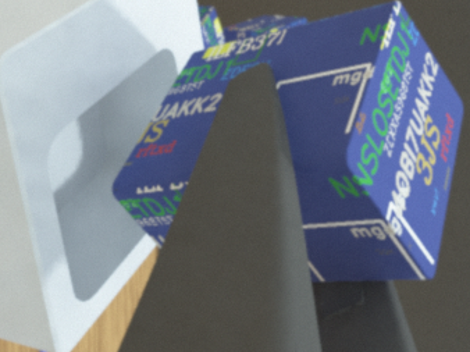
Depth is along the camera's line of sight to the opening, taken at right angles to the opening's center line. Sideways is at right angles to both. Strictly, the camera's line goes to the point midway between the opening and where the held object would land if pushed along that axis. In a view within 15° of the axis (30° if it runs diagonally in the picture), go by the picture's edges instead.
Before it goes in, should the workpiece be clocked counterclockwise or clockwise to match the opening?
clockwise
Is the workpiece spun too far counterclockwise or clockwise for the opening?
Counterclockwise
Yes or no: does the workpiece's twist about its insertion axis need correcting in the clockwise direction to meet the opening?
Yes
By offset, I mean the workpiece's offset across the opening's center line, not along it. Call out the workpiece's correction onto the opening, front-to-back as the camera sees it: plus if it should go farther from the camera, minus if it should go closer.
-4 mm
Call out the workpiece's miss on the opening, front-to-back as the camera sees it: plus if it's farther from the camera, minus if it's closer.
+4 mm
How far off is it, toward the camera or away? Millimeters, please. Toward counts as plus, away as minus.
-4 mm
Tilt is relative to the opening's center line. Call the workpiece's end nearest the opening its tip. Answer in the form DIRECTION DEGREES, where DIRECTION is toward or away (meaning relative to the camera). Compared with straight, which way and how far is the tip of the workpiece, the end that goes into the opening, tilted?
away 15
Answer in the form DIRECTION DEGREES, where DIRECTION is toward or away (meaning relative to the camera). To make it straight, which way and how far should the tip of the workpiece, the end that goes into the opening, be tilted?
toward 15
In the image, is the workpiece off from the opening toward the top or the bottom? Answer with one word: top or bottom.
top
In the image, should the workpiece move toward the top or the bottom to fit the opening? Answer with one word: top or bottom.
bottom
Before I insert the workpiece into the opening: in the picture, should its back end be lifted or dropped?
Dropped
